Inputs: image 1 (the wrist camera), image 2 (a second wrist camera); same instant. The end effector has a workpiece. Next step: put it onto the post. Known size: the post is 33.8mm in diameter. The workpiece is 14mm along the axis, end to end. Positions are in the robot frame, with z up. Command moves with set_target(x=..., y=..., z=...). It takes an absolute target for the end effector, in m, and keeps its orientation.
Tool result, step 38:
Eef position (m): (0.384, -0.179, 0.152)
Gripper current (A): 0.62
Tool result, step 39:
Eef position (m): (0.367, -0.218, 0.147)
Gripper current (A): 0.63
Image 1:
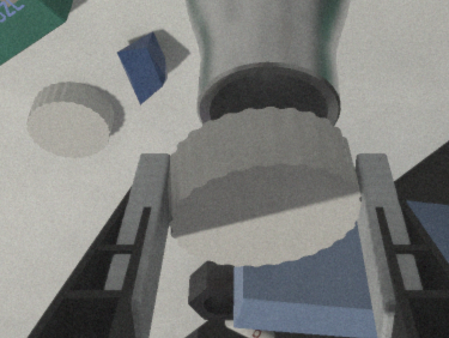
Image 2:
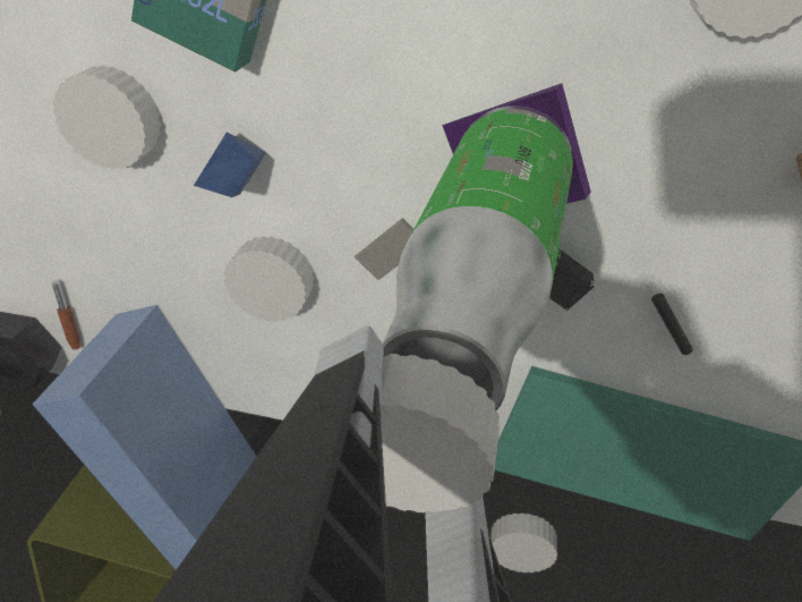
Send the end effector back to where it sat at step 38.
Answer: set_target(x=0.384, y=-0.179, z=0.152)
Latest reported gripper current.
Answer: 0.63 A
